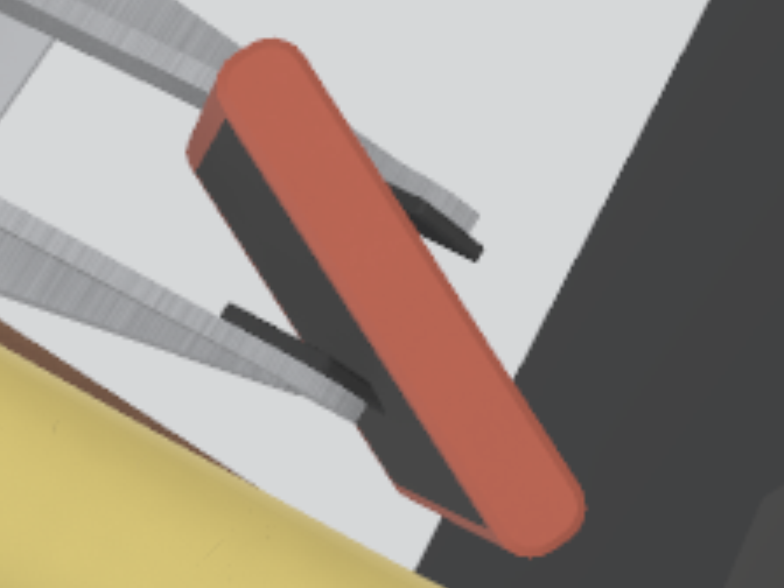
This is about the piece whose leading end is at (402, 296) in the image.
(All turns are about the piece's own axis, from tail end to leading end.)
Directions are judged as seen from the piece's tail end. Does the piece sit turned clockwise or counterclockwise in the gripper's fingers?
Counterclockwise
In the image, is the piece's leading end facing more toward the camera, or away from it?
Toward
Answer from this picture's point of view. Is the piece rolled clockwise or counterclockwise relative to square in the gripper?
Clockwise
